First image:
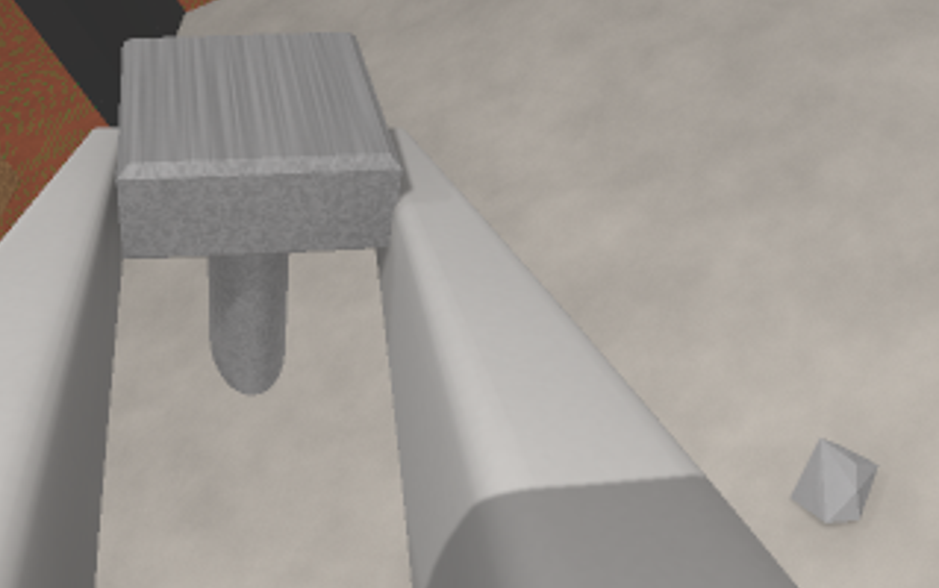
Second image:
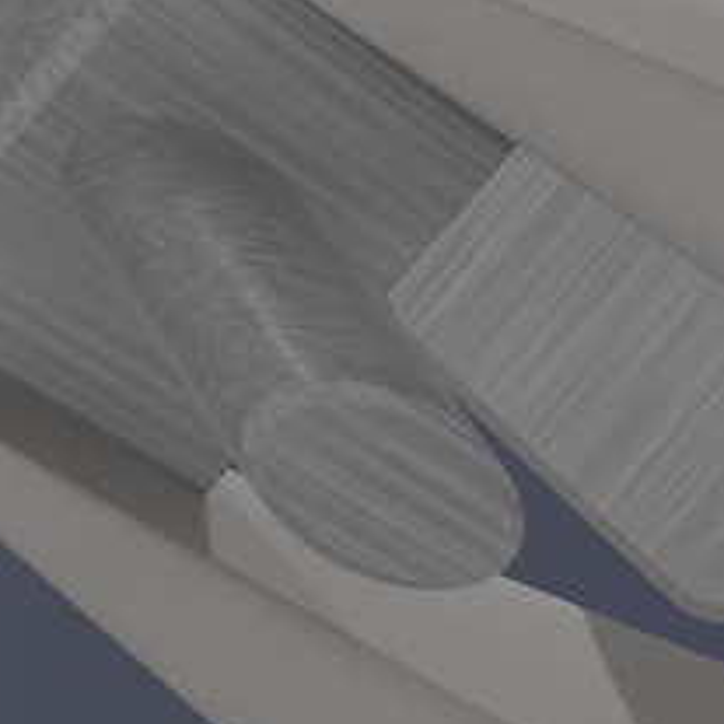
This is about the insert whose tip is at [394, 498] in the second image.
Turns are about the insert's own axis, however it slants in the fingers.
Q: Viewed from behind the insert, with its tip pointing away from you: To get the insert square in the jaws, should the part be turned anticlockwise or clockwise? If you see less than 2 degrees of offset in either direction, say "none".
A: clockwise
